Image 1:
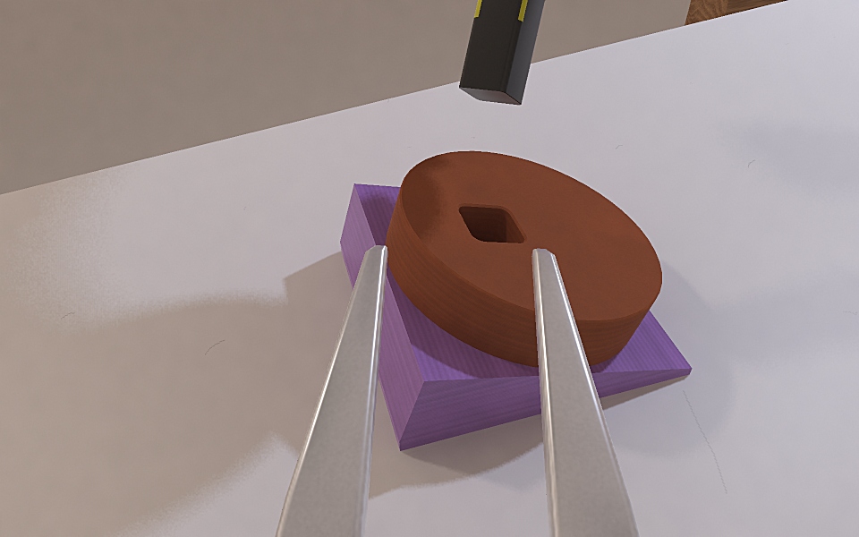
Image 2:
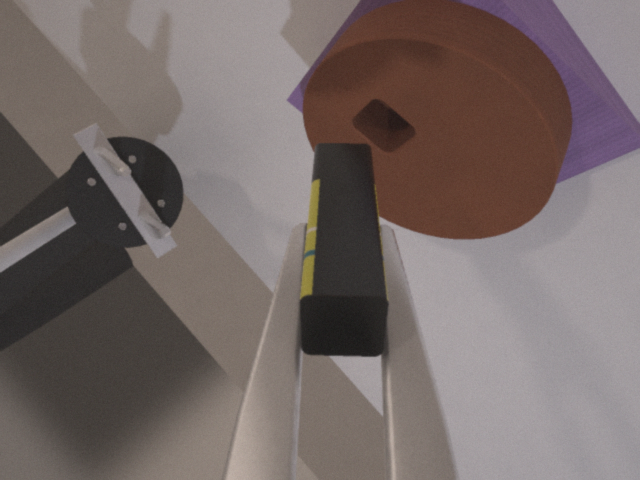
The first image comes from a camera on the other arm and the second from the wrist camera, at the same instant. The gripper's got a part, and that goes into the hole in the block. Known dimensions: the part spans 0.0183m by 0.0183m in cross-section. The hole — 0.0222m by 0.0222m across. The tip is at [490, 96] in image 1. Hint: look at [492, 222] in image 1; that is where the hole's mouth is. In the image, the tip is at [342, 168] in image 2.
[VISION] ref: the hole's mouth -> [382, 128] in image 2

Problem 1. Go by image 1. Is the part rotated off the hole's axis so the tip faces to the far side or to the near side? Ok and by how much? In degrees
Near side, 32°

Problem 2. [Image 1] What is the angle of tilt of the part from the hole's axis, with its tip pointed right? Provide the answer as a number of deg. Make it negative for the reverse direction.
+8

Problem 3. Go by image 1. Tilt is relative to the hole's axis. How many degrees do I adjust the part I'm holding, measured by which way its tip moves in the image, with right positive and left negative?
-8°

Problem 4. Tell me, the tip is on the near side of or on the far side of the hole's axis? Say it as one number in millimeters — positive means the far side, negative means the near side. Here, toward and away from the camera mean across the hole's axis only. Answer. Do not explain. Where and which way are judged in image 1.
+11.4

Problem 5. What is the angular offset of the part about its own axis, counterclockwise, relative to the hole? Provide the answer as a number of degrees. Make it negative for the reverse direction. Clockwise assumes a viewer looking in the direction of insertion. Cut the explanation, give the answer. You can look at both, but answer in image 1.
+35
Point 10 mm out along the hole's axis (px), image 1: [500, 201]
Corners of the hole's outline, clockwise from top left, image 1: [456, 203], [507, 207], [528, 242], [475, 240]
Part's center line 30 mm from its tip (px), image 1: [509, 11]
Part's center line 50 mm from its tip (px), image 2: [342, 262]
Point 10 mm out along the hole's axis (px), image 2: [372, 144]
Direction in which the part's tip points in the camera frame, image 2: [0.03, -0.58, 0.81]
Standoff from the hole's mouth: 41.7 mm
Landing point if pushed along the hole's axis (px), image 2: [391, 90]
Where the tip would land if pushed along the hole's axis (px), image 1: [455, 193]
